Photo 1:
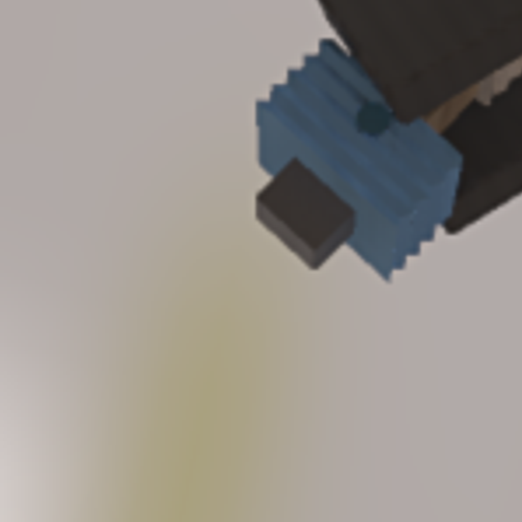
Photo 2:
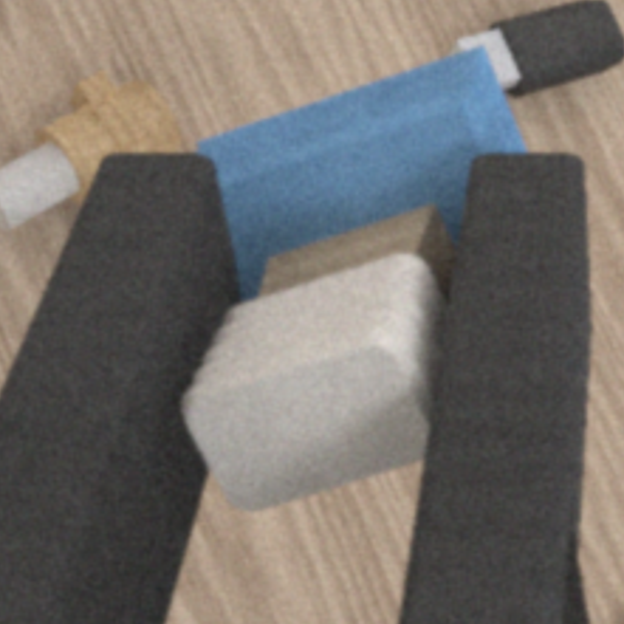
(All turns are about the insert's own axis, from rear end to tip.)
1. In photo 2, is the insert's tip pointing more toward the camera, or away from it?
Away
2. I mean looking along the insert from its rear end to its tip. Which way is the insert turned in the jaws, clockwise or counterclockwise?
Counterclockwise
